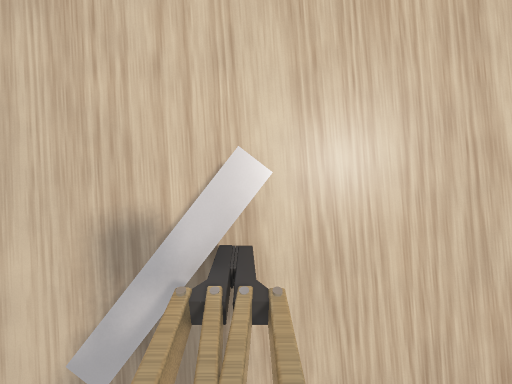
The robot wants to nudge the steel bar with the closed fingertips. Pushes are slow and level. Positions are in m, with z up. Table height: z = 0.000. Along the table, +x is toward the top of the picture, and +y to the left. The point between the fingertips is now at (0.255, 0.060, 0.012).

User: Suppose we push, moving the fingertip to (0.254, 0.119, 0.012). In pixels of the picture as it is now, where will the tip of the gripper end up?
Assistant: (140, 256)

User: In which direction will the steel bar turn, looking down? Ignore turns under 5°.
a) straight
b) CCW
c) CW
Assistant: b

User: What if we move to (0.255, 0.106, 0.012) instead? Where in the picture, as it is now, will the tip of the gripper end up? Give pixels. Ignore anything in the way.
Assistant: (161, 255)
